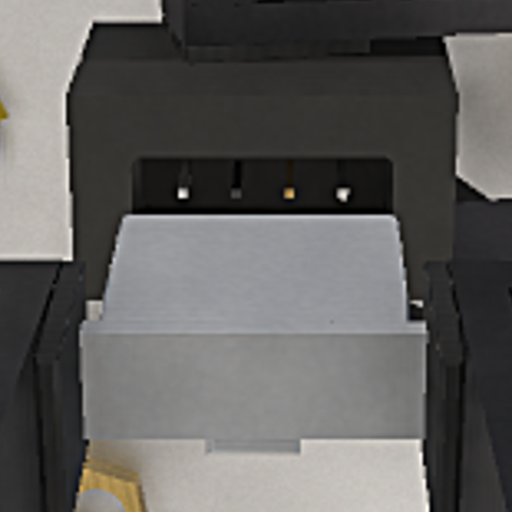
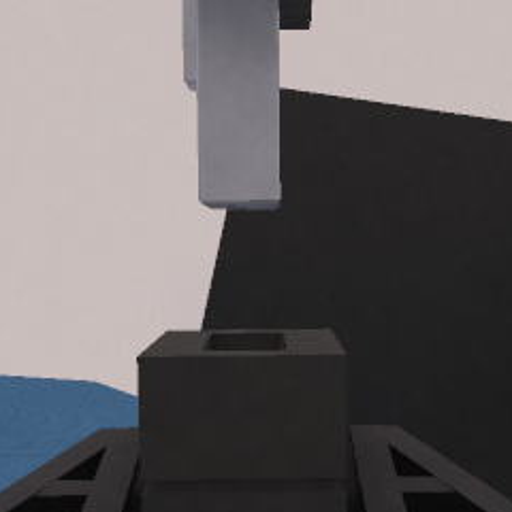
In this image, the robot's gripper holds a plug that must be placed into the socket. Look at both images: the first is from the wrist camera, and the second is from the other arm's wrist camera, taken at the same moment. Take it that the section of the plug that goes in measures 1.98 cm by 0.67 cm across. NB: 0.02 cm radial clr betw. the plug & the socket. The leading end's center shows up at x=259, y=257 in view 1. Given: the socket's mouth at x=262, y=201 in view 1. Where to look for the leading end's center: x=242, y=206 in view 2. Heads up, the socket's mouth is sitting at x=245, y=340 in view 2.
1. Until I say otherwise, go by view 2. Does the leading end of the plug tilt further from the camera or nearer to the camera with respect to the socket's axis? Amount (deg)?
0°
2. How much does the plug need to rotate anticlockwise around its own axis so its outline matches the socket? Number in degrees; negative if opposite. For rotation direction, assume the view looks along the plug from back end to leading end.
0
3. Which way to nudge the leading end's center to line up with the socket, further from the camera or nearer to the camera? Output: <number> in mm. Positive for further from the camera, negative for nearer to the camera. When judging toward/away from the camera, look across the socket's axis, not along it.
0.0
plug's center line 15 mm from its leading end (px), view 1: x=255, y=338
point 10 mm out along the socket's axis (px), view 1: x=260, y=246
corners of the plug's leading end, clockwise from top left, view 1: x=121, y=213, x=397, y=213, x=395, y=300, x=124, y=300
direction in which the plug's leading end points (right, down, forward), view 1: [0.02, -0.43, 0.90]
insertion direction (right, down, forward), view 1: [0.02, -0.43, 0.90]
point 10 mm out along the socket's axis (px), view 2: x=244, y=229
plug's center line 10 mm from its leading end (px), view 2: x=240, y=90
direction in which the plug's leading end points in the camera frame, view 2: [0.01, 0.98, 0.21]
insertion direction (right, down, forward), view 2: [0.01, 0.98, 0.21]
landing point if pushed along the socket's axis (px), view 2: x=244, y=341
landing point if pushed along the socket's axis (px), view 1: x=262, y=202
